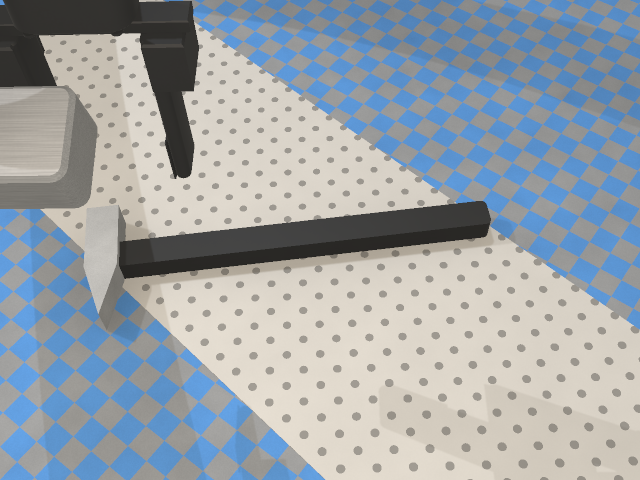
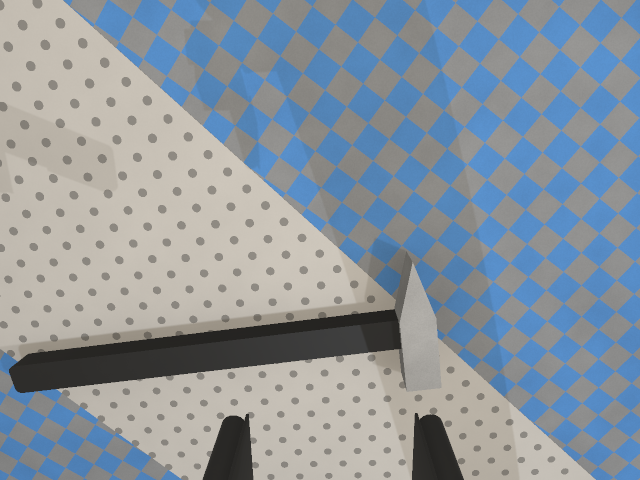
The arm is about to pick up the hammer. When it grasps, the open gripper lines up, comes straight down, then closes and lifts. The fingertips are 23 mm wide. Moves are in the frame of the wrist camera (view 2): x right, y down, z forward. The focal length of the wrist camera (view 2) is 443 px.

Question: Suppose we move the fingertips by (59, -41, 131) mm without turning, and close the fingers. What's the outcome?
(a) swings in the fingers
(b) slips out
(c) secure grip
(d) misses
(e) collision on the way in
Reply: c

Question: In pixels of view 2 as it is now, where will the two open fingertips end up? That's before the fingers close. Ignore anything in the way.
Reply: (386, 272) and (466, 271)

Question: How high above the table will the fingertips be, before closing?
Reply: 12 mm

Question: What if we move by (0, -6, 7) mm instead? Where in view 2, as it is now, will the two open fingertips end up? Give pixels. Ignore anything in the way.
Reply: (254, 418) and (408, 417)

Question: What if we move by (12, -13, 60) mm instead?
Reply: (300, 351) and (410, 351)
